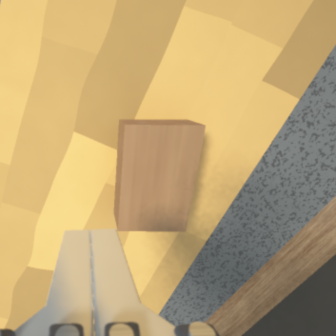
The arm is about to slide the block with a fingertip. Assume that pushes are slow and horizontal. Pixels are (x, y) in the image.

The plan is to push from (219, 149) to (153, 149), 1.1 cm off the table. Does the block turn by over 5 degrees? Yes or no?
Yes
